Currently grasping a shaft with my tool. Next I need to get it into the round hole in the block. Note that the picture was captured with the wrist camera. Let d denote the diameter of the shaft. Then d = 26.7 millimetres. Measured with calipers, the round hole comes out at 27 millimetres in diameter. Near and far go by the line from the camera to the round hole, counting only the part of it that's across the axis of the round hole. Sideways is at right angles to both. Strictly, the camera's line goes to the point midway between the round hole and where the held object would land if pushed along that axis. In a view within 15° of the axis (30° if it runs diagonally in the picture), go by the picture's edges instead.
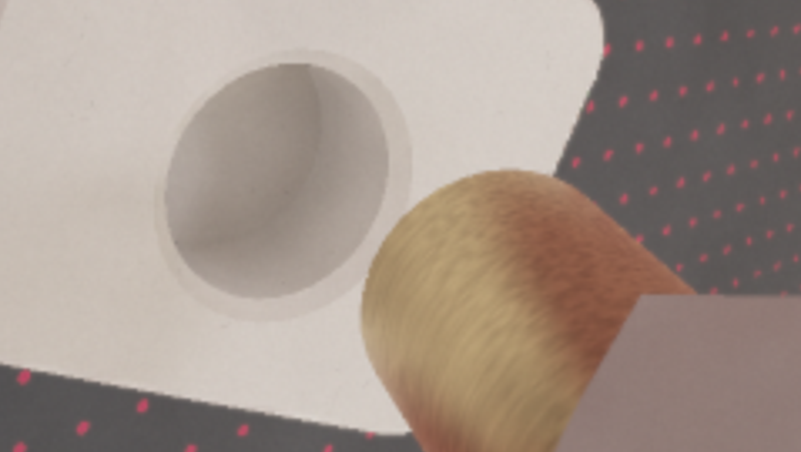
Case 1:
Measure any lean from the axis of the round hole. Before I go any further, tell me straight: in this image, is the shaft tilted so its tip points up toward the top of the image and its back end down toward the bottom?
Yes
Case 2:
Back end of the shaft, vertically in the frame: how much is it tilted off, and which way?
7.5°, down
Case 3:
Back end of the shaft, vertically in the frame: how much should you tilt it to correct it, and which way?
7.5°, up
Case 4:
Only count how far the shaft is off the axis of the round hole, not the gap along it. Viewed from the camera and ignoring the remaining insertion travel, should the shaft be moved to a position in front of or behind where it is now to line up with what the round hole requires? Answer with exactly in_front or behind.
in_front
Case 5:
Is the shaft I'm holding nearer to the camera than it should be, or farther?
It's farther than it should be.
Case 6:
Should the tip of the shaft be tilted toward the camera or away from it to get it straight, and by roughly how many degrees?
Toward the camera, 9.3°
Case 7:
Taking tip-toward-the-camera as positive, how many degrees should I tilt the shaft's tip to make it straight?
9.3 degrees
